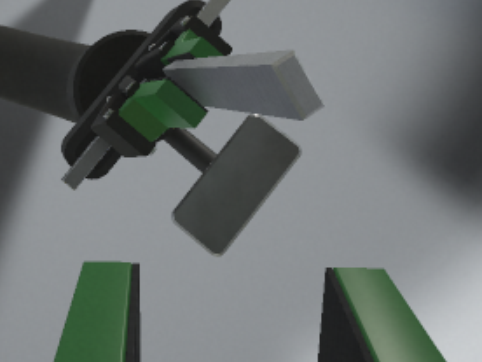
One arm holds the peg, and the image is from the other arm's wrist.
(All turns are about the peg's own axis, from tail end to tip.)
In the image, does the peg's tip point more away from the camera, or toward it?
toward

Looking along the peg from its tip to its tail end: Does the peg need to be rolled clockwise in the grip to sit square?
no
